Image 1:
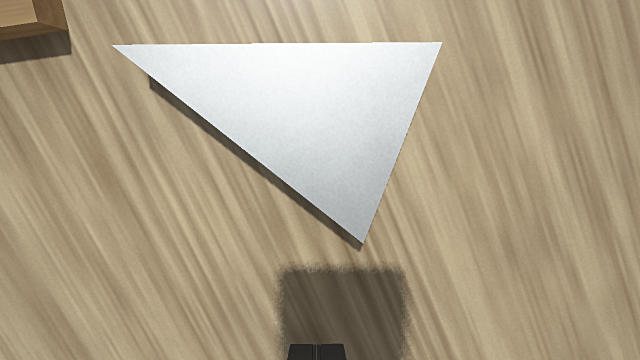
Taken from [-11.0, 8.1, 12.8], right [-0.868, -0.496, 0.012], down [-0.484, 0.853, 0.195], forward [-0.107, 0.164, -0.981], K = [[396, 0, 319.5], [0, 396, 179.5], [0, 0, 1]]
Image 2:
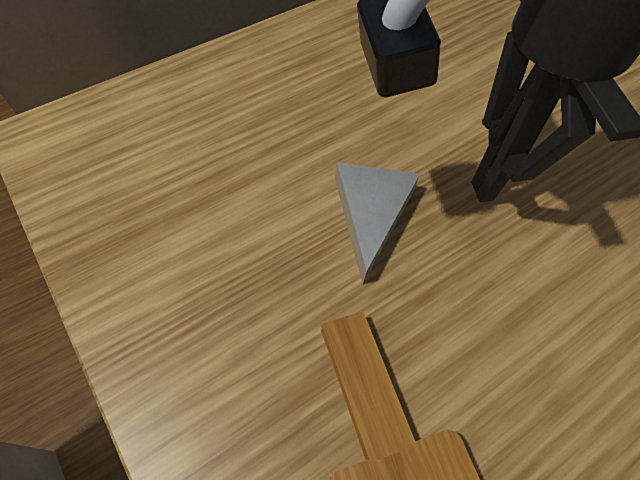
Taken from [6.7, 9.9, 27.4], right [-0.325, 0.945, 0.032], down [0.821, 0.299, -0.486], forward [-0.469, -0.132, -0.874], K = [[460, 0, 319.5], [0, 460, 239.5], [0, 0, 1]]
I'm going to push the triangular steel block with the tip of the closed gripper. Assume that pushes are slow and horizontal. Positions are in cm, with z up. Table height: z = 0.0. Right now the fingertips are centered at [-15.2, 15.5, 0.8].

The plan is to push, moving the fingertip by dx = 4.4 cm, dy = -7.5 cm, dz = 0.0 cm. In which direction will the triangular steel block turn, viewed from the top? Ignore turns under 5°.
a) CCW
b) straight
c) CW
a
